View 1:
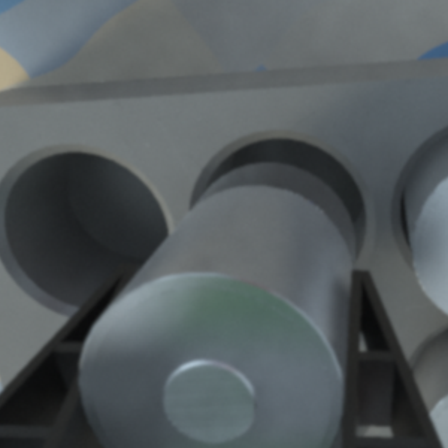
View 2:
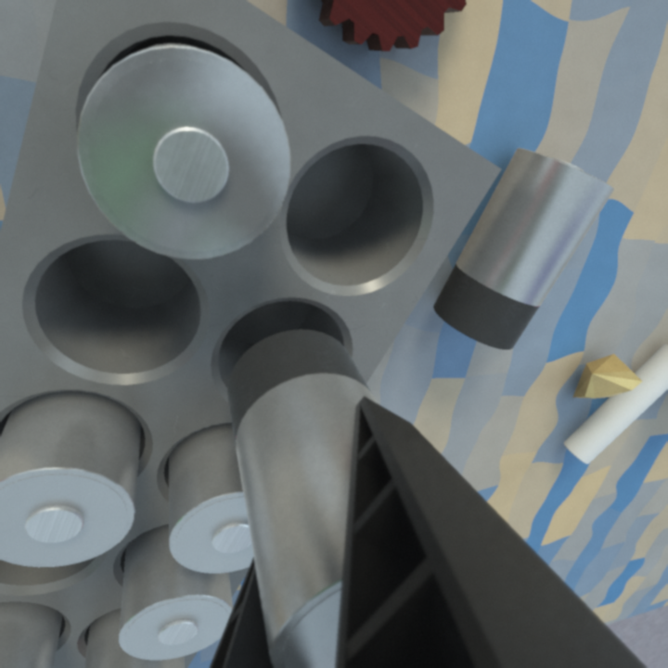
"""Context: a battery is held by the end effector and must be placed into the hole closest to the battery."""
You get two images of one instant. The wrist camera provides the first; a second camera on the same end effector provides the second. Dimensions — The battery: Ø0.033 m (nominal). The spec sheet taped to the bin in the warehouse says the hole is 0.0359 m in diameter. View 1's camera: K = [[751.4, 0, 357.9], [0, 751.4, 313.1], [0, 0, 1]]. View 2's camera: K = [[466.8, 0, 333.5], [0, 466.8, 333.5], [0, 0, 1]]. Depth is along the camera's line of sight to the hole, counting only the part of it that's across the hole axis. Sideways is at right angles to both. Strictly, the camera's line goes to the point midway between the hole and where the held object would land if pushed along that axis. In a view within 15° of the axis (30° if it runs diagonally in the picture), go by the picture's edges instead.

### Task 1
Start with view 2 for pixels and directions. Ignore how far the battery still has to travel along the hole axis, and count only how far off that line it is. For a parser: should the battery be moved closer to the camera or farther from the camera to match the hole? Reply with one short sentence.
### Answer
It should be moved farther from the camera.
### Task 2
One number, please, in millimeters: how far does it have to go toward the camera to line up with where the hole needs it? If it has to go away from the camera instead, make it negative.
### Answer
-0.9 mm
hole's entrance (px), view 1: [282, 225]
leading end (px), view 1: [272, 245]
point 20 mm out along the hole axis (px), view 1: [270, 255]
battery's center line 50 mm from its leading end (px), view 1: [227, 358]
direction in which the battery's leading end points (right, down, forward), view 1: [0.02, -0.40, 0.92]
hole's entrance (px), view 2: [284, 361]
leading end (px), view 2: [292, 384]
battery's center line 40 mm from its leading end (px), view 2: [338, 512]
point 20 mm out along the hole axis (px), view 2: [301, 407]
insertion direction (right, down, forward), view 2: [-0.29, -0.51, 0.81]
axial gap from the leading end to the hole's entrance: 11.5 mm
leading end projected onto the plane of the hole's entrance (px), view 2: [283, 359]
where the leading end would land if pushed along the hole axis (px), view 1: [279, 228]
